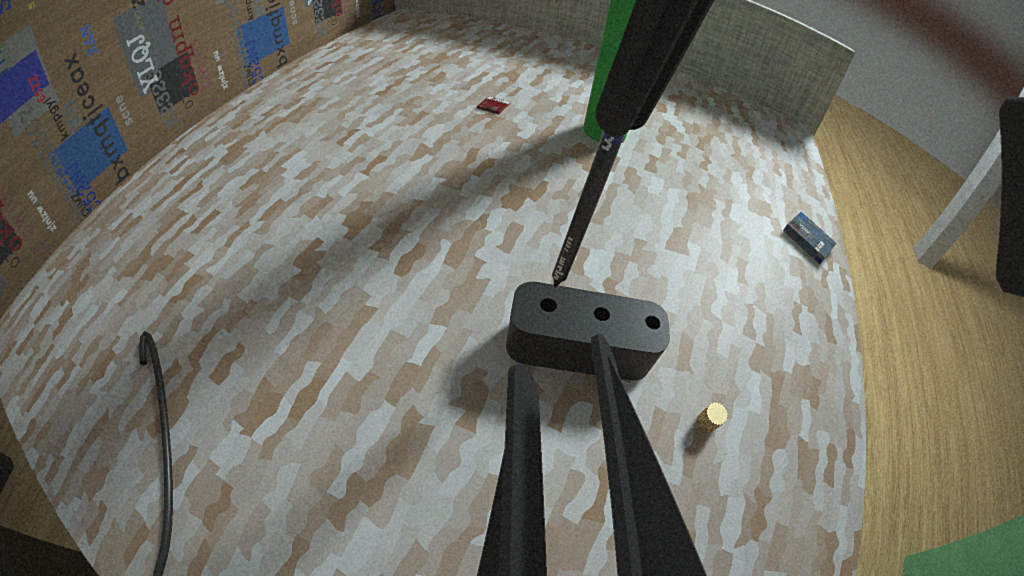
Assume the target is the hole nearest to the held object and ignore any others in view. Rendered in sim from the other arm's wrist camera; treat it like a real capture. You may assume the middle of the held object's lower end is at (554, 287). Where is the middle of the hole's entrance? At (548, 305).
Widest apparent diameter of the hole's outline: 17 px
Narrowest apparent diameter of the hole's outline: 14 px
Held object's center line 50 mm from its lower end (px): (581, 220)
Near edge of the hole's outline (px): (546, 311)
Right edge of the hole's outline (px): (556, 307)
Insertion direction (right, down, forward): [-0.08, 0.61, 0.79]
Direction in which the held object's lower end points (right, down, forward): [-0.16, 0.60, 0.78]
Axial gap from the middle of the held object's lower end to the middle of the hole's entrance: 19.2 mm
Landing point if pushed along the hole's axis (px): (549, 308)

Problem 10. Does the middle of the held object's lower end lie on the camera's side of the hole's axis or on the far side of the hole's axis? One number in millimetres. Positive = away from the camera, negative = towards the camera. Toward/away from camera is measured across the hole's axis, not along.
-2.2

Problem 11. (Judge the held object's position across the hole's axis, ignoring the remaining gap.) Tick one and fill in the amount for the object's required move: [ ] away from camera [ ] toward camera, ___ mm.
Away from camera, 2.2 mm
